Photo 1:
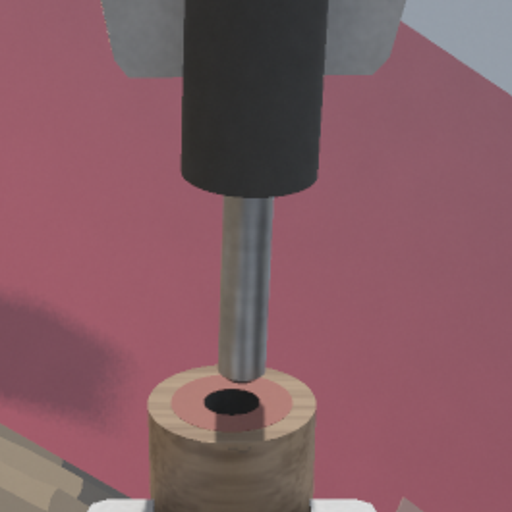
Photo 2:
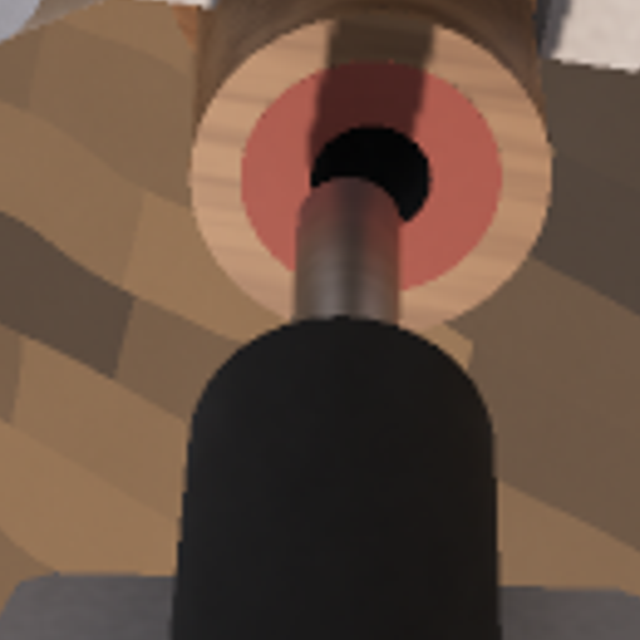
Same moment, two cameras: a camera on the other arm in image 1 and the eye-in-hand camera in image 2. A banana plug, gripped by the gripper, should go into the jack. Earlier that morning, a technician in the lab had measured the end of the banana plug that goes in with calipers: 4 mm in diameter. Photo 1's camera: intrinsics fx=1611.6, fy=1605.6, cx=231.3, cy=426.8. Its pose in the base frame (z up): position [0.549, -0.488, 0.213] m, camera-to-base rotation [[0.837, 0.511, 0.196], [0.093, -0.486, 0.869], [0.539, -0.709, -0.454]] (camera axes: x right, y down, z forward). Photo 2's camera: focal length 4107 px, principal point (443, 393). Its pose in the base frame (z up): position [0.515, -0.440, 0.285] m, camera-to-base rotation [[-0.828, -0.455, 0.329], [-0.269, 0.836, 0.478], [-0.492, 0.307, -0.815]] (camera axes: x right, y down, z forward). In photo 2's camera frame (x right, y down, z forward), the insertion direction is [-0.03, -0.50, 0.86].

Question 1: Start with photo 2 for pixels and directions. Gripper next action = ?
Shift the banana plug 1 mm right. Then push it straight in.
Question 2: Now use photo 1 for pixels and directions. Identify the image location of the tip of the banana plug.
(241, 375)
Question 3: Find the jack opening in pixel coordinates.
(231, 402)
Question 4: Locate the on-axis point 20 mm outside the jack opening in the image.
(231, 176)
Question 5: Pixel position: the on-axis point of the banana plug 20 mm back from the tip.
(250, 148)
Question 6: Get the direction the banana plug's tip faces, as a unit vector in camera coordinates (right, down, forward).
[-0.03, 0.87, 0.50]
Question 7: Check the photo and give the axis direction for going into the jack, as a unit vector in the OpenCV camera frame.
[0.00, 0.87, 0.49]
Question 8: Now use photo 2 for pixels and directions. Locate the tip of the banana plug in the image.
(348, 217)
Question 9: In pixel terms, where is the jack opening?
(371, 179)
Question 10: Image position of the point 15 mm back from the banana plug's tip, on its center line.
(342, 408)
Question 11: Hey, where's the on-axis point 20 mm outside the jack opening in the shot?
(382, 443)
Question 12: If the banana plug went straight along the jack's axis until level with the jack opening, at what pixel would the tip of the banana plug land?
(348, 191)
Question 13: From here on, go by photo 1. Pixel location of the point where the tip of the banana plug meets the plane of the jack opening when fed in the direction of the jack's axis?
(241, 398)
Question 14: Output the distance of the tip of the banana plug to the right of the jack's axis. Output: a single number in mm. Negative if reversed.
1
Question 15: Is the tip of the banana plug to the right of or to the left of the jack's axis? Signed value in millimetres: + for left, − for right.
-1
